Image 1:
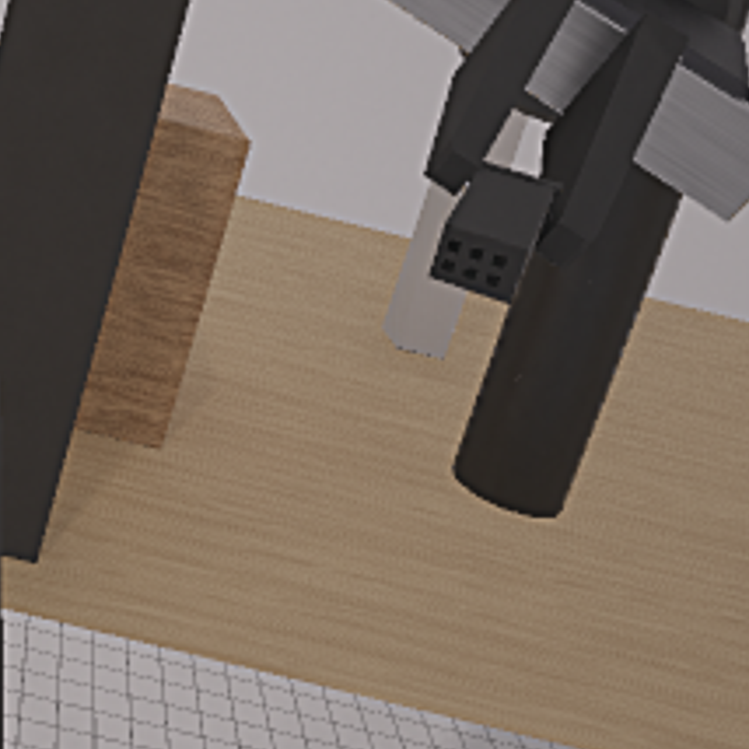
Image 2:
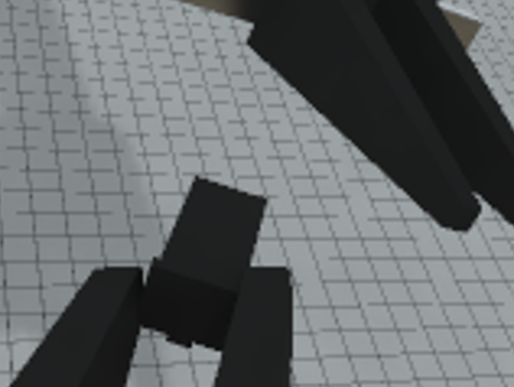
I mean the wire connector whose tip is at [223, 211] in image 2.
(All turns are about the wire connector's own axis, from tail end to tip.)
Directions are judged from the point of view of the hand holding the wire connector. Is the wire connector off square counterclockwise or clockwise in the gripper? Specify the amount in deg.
clockwise, 20°
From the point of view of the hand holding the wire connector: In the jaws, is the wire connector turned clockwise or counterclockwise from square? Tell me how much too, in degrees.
clockwise, 20°
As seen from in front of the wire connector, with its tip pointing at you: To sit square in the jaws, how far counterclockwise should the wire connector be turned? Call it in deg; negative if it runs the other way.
-20
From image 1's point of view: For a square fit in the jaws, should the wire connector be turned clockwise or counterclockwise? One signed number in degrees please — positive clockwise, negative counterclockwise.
20
